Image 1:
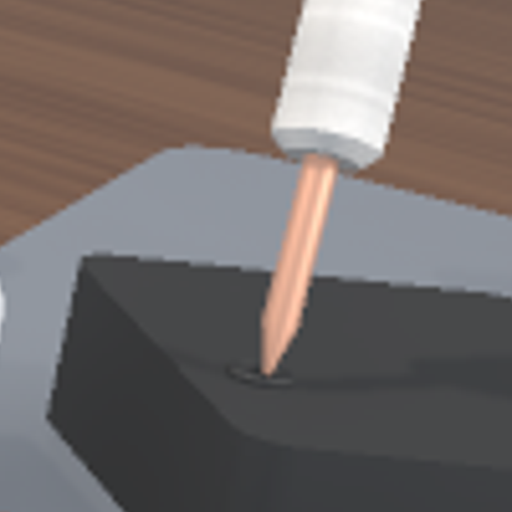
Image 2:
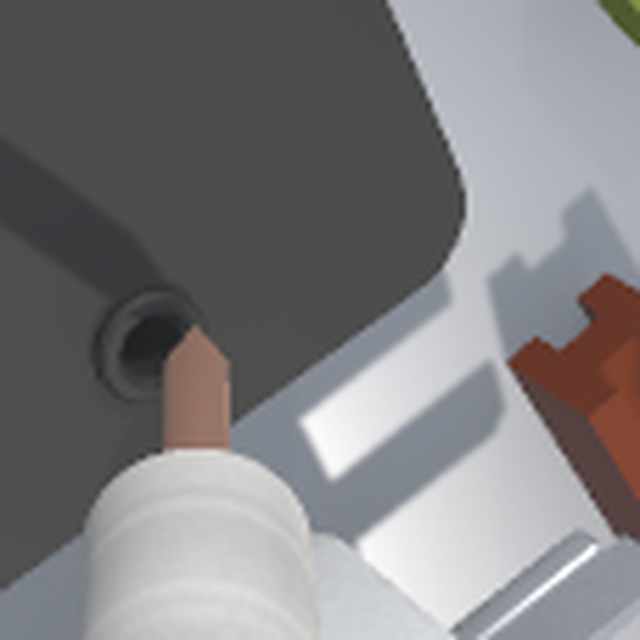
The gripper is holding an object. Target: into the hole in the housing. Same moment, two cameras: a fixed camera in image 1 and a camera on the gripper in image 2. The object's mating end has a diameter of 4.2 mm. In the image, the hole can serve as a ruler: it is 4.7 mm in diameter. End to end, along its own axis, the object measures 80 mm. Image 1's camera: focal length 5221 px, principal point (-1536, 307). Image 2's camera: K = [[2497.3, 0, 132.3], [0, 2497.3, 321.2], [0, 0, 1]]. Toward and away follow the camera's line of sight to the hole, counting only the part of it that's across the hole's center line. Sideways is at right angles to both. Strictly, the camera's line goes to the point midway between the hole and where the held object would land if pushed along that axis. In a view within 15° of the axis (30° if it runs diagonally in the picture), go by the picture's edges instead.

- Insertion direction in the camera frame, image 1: [-0.10, 0.94, 0.32]

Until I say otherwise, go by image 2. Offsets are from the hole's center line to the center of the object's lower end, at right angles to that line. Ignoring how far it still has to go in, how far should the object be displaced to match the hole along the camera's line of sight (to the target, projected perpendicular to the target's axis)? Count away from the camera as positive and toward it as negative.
-1.3 mm

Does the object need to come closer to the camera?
Yes.
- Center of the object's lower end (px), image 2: (195, 330)
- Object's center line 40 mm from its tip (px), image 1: (346, 63)
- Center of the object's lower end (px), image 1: (267, 374)
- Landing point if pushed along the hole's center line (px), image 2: (193, 329)

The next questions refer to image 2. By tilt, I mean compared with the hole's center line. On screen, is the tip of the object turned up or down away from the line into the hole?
up

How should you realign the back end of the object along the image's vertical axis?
Tilt it up
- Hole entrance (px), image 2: (156, 350)

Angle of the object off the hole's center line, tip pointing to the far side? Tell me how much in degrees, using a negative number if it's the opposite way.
20
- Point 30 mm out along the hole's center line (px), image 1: (314, 134)
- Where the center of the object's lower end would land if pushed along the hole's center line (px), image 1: (266, 376)
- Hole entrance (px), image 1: (261, 368)
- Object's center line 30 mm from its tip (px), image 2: (197, 553)
